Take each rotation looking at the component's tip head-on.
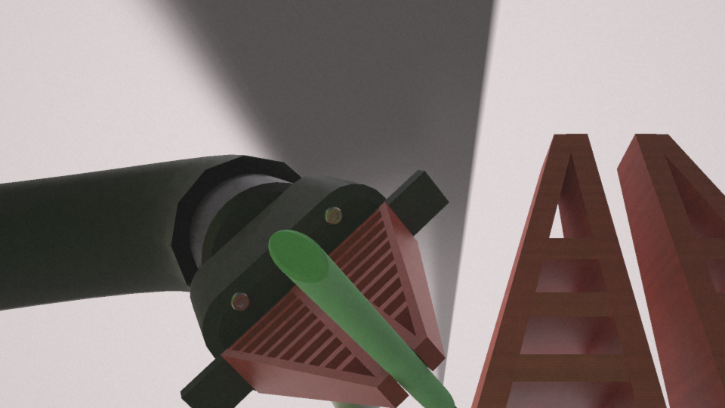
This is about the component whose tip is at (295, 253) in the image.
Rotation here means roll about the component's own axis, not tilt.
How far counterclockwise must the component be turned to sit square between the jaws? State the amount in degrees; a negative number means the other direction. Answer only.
-5
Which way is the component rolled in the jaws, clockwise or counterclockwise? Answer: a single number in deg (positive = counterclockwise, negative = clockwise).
5
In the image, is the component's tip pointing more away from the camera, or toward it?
toward
